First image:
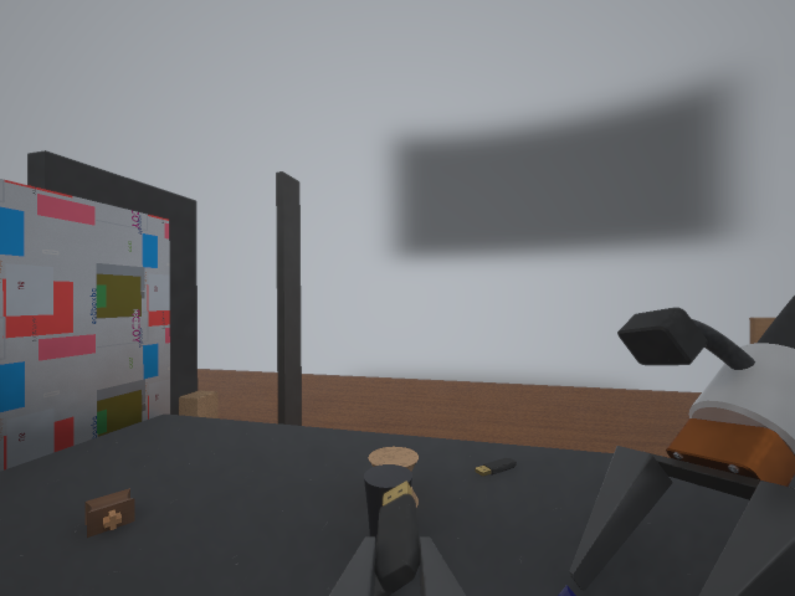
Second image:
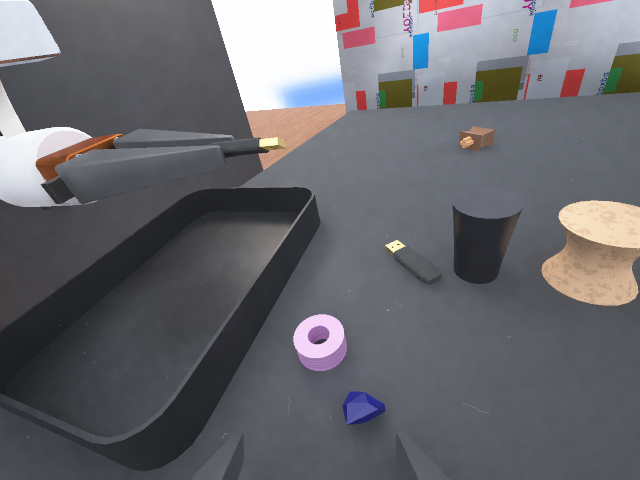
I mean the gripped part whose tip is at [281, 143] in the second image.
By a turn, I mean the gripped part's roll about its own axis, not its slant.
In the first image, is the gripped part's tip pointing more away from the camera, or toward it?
away
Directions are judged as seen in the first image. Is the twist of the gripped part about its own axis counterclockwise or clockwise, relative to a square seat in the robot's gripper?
counterclockwise
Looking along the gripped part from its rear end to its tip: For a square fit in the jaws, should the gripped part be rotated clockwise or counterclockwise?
clockwise
